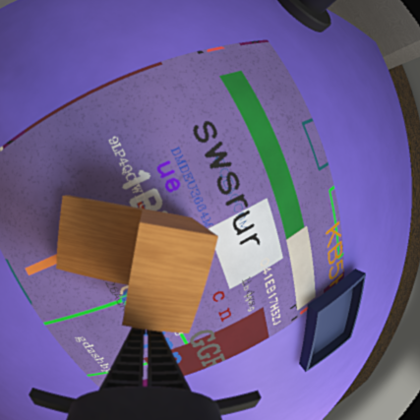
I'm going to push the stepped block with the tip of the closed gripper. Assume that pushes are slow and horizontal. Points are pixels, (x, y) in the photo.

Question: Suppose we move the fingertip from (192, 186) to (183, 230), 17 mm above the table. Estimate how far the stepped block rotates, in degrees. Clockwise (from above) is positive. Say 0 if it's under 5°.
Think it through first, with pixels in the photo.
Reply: In the photo, it goes mostly down.
The center of mass is at (146, 258).
The push's line passes right of the center of mass.
Pushing down, right of the center of mass, turns it clockwise.
Answer: 10
